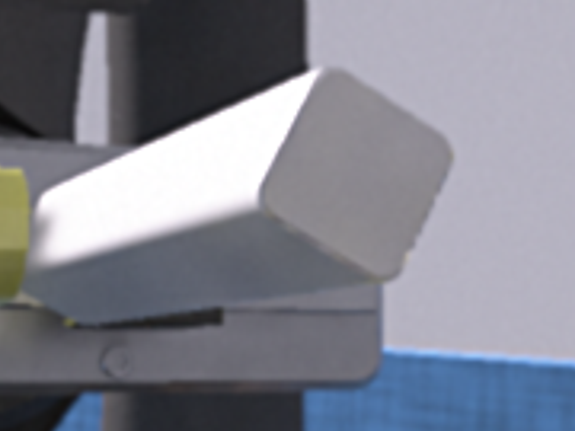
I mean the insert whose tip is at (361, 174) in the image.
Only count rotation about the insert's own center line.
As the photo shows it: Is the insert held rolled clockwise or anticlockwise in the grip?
clockwise

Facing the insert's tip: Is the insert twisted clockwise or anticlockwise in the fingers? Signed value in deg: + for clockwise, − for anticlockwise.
27

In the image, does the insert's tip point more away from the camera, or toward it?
toward

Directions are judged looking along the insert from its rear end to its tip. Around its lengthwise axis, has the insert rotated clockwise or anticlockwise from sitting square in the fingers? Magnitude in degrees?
anticlockwise, 27 degrees

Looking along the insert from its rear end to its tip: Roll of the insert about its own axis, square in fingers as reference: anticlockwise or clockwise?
anticlockwise
